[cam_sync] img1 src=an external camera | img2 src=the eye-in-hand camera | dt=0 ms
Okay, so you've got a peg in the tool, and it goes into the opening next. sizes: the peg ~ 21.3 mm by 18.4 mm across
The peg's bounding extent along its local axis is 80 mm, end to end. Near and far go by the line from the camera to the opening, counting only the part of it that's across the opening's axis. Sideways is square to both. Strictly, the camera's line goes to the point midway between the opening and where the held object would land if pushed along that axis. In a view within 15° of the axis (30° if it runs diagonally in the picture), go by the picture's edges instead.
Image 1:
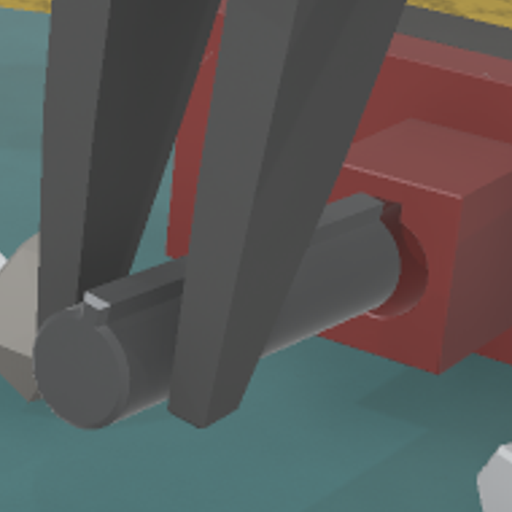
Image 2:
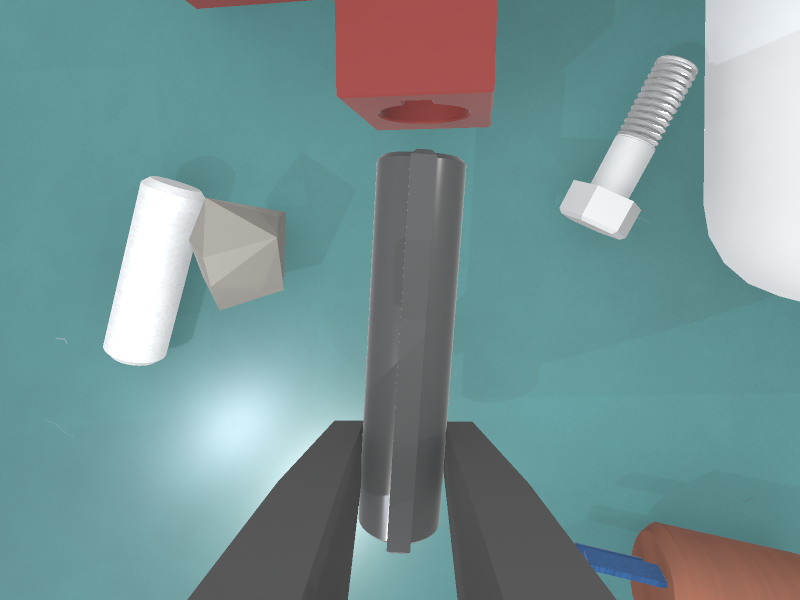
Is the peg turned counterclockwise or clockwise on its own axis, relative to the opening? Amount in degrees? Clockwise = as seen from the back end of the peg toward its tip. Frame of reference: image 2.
9° clockwise
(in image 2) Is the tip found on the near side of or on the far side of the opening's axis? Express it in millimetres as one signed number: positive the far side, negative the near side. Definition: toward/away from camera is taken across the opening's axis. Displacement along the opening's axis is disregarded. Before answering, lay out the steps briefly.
Image 2: tip at (421,158), opening at (424,114)
Image 1: tip at (357,258), opening at (379,266)
Let g be the gap along the axis, d the offset away from image 2's camera, and s the offset to the right in image 2
s ≈ -0.4 mm
In image 2 it looks 8.4 mm out along the axis: 0.98 g + 0.2 d = 8.4
In image 1 it looks -3.1 mm across the axis (down is positive): 0.67 d + 0.74 s = -3.1
Solving: g = 9.4 mm, d = -4.2 mm
Final answer: -4.2
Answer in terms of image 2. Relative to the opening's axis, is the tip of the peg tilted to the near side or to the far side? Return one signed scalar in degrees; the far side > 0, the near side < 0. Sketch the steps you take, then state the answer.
Tip at (421,158)
50 mm back along its center line: (406,392)
If it were straight, that would be at (419,391)
The difference has a component of 2.4 px to the near side
At about 1.61 px/mm, that's 2.4 / 1.61 = 1.5 mm
Its back end leans asin(1.5 / 50) = 2° that way, so its tip points to the far side
Final answer: 2
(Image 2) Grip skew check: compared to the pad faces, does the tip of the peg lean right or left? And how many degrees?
3° right
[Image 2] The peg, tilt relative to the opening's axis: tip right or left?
right
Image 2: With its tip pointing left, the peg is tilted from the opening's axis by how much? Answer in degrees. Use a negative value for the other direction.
-3
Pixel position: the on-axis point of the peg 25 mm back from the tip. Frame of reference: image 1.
(279,289)
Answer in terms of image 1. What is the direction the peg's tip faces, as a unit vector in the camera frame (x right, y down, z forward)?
[0.60, -0.19, 0.77]
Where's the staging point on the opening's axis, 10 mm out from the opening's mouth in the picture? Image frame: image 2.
(423,163)
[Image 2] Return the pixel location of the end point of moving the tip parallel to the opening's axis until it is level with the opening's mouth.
(422,110)
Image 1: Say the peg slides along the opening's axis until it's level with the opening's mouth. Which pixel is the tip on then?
(382,244)
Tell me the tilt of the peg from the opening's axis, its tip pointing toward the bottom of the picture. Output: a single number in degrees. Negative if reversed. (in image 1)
4
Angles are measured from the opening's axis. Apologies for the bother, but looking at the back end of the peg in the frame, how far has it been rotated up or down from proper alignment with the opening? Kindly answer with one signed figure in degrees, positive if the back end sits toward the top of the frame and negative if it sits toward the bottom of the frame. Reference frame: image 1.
+4°
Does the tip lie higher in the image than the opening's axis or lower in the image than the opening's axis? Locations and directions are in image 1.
higher
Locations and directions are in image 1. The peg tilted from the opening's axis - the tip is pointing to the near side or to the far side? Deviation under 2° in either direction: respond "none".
none
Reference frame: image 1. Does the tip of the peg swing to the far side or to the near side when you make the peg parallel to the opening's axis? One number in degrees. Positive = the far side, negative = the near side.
1
